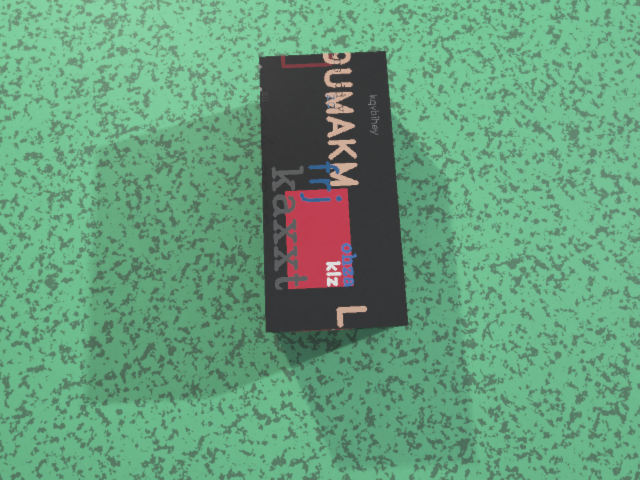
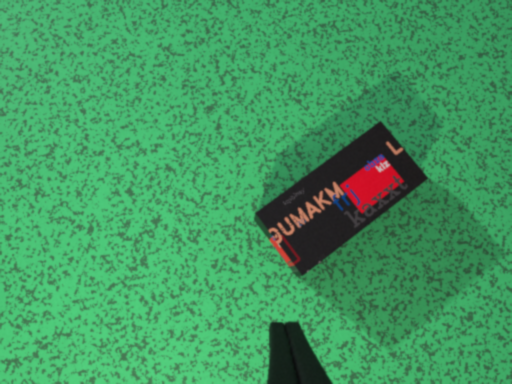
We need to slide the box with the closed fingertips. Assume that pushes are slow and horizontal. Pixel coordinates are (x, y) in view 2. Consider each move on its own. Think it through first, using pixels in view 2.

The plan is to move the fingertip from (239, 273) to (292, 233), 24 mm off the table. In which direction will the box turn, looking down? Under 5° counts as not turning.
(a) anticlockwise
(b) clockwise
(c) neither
Center of mass: (337, 200)
The line of the push goes through the center of mass.
That leaves almost no lever to turn it.
Answer: c

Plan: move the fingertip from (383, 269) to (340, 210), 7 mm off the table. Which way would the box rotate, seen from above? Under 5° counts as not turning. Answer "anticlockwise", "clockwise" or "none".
Center of mass: (337, 200)
The line of the push goes through the center of mass.
That leaves almost no lever to turn it.
Answer: none
